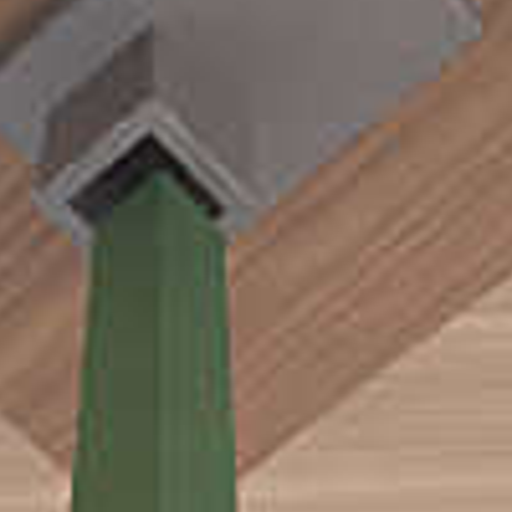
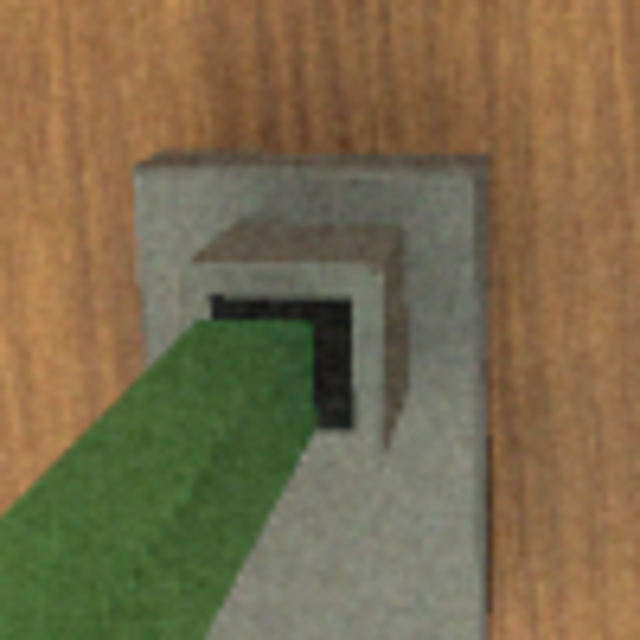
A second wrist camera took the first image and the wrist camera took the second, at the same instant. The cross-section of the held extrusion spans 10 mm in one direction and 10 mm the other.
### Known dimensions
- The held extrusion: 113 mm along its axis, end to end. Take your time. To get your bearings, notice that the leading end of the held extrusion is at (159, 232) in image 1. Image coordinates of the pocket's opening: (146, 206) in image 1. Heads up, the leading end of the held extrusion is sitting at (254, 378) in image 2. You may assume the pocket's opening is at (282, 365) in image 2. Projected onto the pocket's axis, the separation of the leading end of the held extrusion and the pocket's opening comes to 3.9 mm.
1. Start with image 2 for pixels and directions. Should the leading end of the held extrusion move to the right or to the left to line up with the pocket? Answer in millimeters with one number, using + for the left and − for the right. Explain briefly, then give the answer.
Leading end at (254, 378), pocket at (282, 365)
Gap along the axis ≈ 3.9 mm
Pushed straight in, it lands at (261, 368)
Its miss has a component of 21.2 px to the left
Scale that way ≈ 11.68 px/mm
Offset = 21.2 / 11.68 = 1.8 mm
Final answer: -1.8
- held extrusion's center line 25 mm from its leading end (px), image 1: (157, 347)
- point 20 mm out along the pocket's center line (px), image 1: (142, 291)
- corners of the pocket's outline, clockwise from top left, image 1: (64, 202), (149, 130), (227, 210), (142, 279)
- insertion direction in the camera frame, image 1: [0.00, -0.50, 0.87]
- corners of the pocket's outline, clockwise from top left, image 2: (209, 295), (350, 296), (355, 433), (216, 432)
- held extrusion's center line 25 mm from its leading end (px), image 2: (195, 459)
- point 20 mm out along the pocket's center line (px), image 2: (243, 424)
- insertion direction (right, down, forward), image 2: [-0.01, -0.29, 0.96]
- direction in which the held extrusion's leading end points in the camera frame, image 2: [-0.01, -0.29, 0.96]
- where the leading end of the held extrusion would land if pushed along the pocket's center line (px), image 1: (159, 217)
